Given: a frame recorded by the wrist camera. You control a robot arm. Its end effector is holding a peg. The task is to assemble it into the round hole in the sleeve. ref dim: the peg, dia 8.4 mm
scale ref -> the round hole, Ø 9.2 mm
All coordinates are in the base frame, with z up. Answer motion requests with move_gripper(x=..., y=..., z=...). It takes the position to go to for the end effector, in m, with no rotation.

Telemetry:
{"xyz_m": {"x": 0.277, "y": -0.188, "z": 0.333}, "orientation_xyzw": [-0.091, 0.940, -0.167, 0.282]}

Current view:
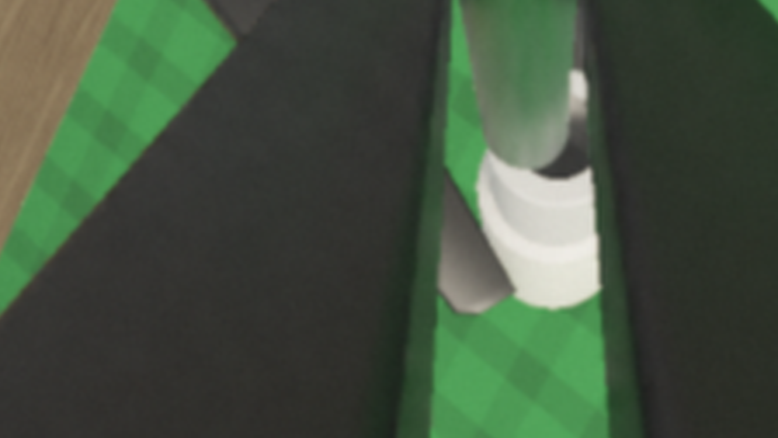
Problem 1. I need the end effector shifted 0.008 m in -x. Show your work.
Now at {"x": 0.277, "y": -0.188, "z": 0.333}
Move by {"x": -0.008, "y": 0.000, "z": 0.000}
x: 0.277 - 0.008 = 0.269
y: -0.188 + 0.000 = -0.188
z: 0.333 + 0.000 = 0.333
Answer: move_gripper(x=0.269, y=-0.188, z=0.333)
